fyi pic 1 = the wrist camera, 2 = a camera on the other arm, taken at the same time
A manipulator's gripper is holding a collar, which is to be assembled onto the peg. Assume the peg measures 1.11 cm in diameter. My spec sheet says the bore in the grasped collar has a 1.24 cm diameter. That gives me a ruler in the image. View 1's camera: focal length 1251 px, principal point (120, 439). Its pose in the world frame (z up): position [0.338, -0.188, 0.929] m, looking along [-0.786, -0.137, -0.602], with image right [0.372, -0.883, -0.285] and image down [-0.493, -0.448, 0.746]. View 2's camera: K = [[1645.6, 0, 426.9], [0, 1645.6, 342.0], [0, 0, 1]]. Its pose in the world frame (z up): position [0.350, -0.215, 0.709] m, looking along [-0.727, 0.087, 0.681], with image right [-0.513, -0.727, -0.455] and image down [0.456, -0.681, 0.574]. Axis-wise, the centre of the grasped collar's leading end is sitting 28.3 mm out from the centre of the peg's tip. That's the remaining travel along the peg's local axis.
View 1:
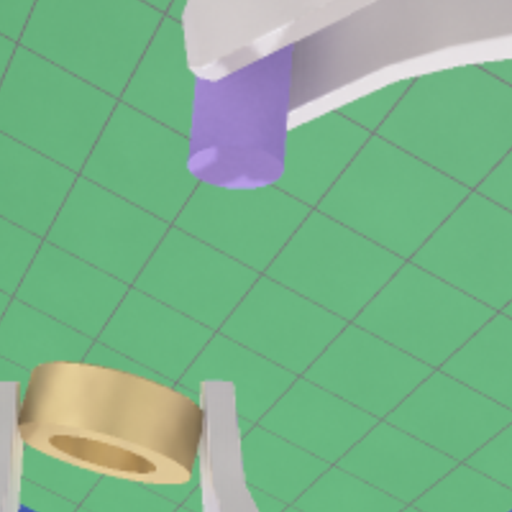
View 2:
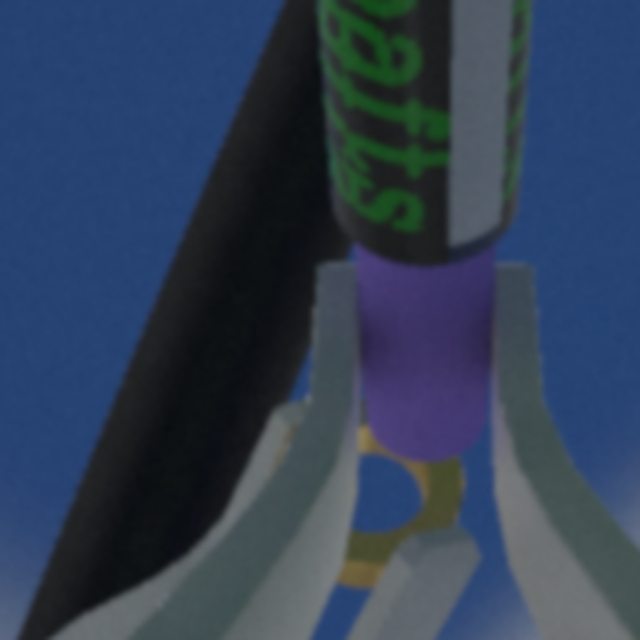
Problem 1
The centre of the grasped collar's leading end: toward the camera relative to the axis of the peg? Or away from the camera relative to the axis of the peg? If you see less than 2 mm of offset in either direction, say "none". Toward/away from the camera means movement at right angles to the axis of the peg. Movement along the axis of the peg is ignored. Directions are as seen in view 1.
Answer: none
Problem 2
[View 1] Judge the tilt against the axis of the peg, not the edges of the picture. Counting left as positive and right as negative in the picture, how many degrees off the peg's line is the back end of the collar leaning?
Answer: 10°
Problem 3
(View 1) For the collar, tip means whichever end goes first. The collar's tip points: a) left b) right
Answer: b
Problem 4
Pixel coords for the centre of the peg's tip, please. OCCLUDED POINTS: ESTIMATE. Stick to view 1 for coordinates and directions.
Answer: (235, 167)
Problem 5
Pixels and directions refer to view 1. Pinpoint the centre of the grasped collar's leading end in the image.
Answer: (118, 394)
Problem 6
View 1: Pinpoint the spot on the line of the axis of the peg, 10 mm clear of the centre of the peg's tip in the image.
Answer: (228, 248)
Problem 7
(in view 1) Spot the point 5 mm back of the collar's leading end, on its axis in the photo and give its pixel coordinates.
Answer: (107, 436)
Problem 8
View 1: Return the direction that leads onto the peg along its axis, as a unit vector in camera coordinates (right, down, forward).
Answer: [0.10, -0.97, 0.23]
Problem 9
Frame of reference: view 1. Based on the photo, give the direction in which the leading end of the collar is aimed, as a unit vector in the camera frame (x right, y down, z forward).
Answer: [0.26, -0.94, 0.22]
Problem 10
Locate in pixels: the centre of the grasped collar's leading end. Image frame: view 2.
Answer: (372, 478)
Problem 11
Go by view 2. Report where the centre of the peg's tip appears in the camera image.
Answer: (426, 409)
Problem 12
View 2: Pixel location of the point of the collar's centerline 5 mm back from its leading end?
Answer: (369, 496)
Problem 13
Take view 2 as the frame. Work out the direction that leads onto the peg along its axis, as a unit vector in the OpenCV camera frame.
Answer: [0.00, -0.57, -0.82]
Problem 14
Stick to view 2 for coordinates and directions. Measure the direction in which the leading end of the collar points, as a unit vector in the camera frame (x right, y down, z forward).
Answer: [0.10, -0.46, -0.88]
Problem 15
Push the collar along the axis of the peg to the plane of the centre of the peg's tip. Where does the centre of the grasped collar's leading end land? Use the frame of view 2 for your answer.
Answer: (364, 327)
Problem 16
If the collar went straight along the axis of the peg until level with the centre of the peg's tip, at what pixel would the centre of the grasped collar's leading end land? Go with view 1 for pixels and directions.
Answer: (142, 161)
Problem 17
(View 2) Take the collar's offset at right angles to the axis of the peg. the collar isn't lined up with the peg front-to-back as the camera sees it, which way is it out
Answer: back, away from the camera
